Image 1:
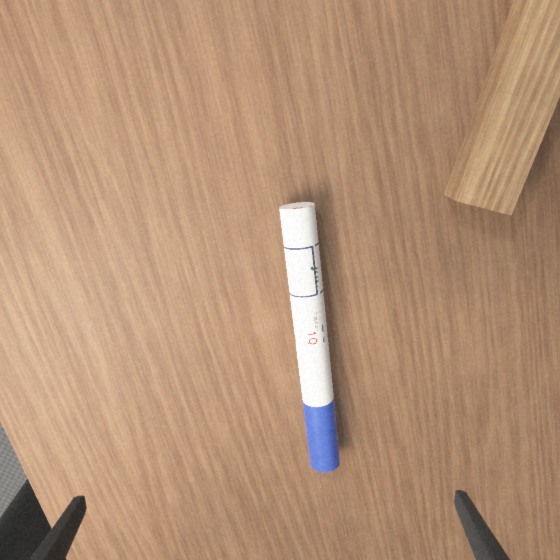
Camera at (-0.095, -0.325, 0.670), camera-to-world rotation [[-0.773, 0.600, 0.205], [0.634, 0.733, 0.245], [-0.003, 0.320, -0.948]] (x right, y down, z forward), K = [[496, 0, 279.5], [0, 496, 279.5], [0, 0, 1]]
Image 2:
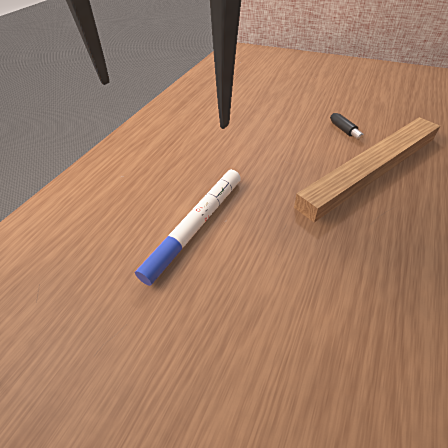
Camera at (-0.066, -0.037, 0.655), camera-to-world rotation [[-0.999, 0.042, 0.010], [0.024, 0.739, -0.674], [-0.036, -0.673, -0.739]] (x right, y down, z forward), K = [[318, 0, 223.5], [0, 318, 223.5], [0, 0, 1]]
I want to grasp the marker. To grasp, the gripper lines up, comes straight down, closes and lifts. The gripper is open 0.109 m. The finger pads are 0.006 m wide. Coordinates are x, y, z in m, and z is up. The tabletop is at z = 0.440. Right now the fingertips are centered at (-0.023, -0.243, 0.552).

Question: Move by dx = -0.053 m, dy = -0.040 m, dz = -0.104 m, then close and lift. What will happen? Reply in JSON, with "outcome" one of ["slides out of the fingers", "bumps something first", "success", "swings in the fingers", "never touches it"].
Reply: {"outcome": "success"}
